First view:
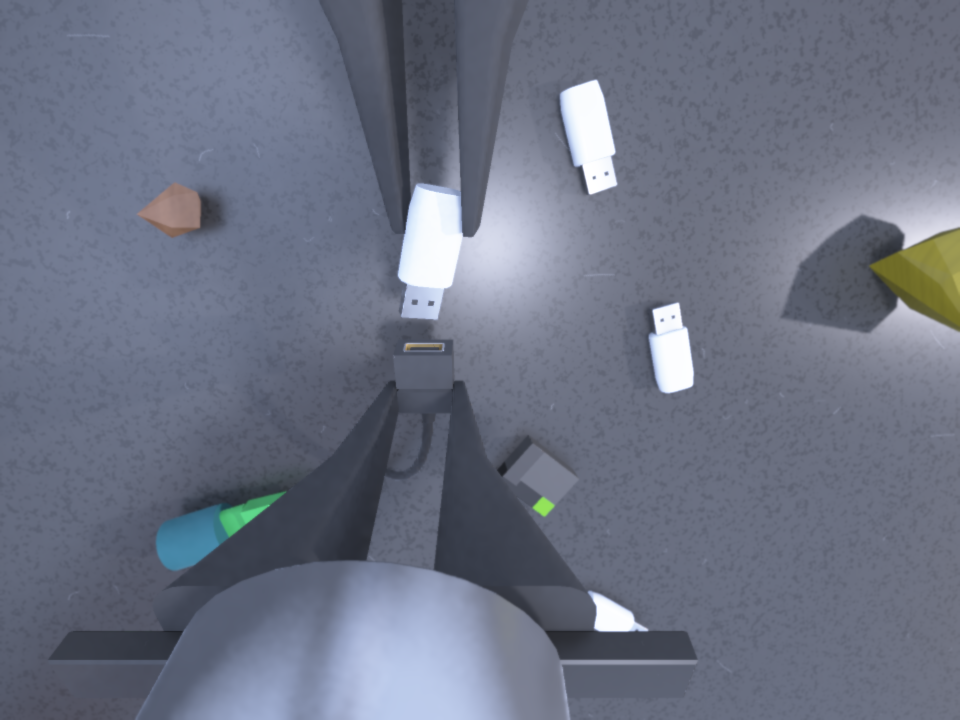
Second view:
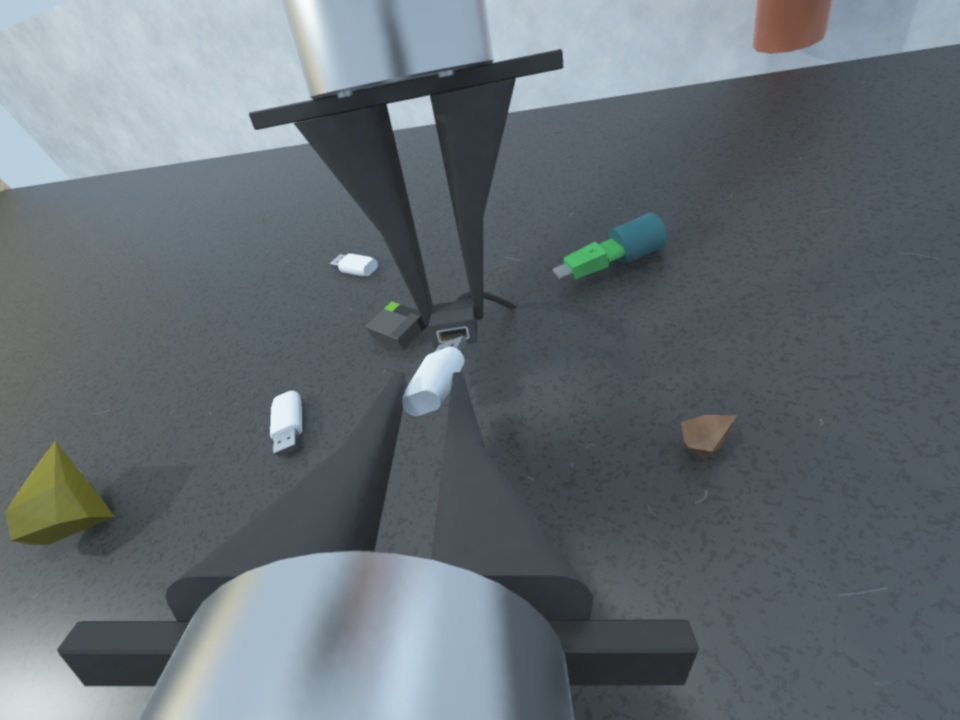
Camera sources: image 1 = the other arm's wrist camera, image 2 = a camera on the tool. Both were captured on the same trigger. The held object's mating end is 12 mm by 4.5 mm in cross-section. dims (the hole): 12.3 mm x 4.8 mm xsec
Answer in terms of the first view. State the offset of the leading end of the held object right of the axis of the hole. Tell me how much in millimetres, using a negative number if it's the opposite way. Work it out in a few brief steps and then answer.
Leading end at (418, 315), hole at (424, 347)
Gap along the axis ≈ 12.1 mm
Pushed straight in, it lands at (420, 349)
Its miss has a component of 3.8 px left
Scale that way ≈ 3.02 px/mm
Offset = 3.8 / 3.02 = 1.3 mm
So: -1.3
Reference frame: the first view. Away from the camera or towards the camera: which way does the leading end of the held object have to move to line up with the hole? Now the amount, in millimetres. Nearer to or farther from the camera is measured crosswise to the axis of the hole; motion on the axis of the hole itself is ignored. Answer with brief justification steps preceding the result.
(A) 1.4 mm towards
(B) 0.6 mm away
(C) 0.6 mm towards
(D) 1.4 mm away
The first view: leading end at (418, 315), hole at (424, 347)
The second view: leading end at (453, 344), hole at (453, 334)
Let g be the gap along the axis, d the offset away from the first view's camera, and s the offset to the right in the first view
s ≈ -1.3 mm
In the first view it looks 10.1 mm out along the axis: 0.88 g + 0.47 d = 10.1
In the second view it looks 4.0 mm out along the axis: 0.46 g + 0.81 d + 0.37 s = 4.0
Solving: g = 12.2 mm, d = -1.4 mm
So: D
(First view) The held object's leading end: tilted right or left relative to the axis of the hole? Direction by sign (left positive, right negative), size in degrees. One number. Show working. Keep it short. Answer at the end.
Leading end at (418, 315)
30 mm back along its center line: (436, 223)
If it were straight, that would be at (411, 220)
The difference has a component of 24.4 px right
At about 3.48 px/mm, that's 24.4 / 3.48 = 7.0 mm
Its back end leans asin(7.0 / 30) = 13° that way, so its leading end points left
So: 13
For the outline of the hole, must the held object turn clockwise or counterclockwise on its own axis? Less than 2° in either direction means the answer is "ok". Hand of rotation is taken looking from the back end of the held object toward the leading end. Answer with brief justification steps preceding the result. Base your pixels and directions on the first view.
Across its leading end, its midline runs from (399, 314) to (435, 316)
Matched to the hole, that would run from (399, 311) to (436, 319)
So it's rolled about 20° counterclockwise
So: Clockwise
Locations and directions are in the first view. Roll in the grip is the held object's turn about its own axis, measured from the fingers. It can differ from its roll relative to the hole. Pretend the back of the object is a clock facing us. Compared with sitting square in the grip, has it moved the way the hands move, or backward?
It has moved backward, 30°.
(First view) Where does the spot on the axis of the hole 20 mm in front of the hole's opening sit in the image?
(420, 291)
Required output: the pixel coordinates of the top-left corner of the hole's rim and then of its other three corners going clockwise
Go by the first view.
(406, 343), (442, 343), (441, 350), (404, 350)
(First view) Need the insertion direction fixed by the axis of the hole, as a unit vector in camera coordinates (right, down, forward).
[0.00, 0.87, 0.50]
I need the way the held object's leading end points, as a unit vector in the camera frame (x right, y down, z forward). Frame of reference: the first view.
[-0.24, 0.85, 0.48]
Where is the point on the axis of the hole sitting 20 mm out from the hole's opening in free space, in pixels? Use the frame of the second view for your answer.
(450, 358)
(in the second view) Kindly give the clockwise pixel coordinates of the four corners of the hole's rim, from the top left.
(437, 332), (466, 327), (468, 337), (440, 341)
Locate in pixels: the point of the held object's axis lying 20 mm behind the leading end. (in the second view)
(438, 371)
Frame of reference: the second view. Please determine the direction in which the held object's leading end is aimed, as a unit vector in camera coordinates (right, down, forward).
[0.23, -0.52, 0.82]
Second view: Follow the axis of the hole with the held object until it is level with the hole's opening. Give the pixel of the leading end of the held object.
(454, 331)
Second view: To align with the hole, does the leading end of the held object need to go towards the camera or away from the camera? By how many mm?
1.7 mm away
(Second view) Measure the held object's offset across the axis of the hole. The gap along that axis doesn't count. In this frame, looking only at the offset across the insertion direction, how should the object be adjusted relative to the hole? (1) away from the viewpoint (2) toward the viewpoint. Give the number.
1
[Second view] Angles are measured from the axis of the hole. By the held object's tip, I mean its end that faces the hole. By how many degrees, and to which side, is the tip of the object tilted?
13° to the right
